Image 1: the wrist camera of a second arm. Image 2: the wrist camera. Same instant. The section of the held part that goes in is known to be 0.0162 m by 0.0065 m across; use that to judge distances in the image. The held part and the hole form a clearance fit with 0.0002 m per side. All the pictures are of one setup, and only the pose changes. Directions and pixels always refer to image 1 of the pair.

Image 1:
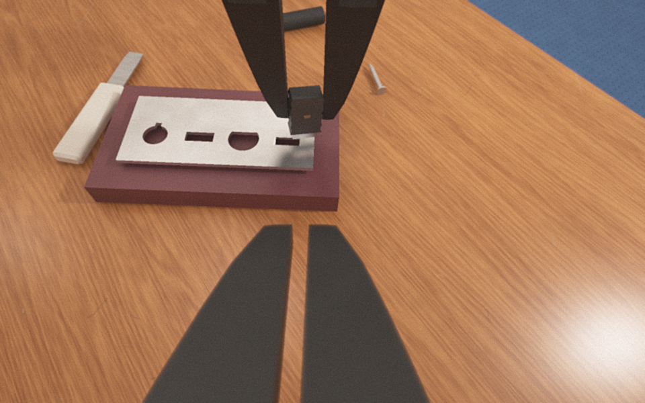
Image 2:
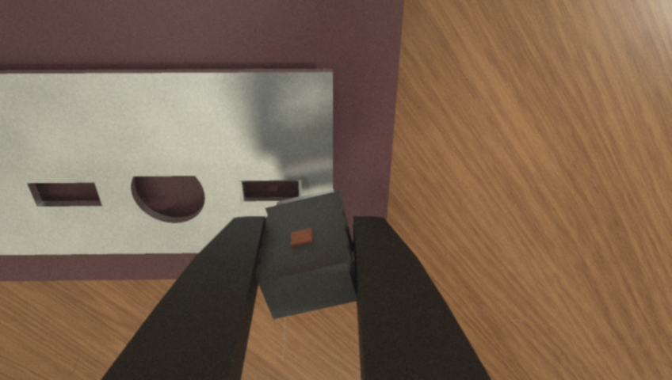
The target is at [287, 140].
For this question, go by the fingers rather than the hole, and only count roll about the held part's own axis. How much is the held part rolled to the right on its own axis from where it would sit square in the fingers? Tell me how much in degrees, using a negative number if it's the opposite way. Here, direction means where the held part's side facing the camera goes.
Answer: +13
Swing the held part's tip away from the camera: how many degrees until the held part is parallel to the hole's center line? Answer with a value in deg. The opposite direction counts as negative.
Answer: +3
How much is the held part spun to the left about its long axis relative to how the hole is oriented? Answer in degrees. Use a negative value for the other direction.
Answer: -13
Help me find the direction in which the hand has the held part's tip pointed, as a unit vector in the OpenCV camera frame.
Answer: [-0.08, 0.57, 0.82]

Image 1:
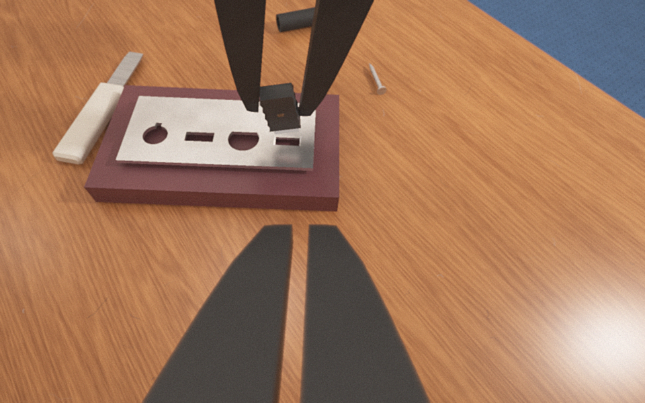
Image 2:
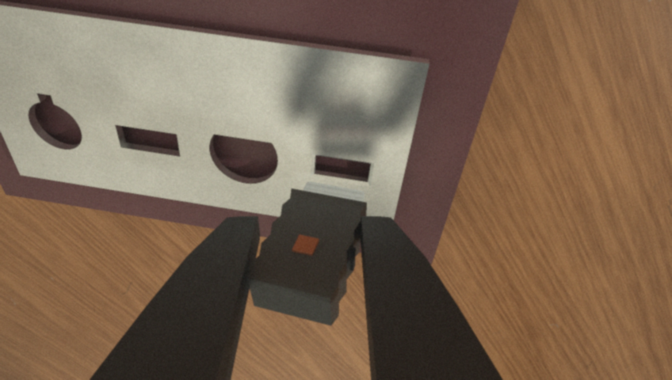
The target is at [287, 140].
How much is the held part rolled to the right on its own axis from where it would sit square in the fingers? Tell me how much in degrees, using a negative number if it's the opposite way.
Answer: +1
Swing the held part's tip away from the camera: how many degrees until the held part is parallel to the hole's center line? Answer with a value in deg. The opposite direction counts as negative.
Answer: -4
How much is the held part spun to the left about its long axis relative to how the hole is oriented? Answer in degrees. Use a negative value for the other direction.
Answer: -5
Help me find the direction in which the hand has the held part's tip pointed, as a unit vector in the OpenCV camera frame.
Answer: [0.10, 0.45, 0.89]
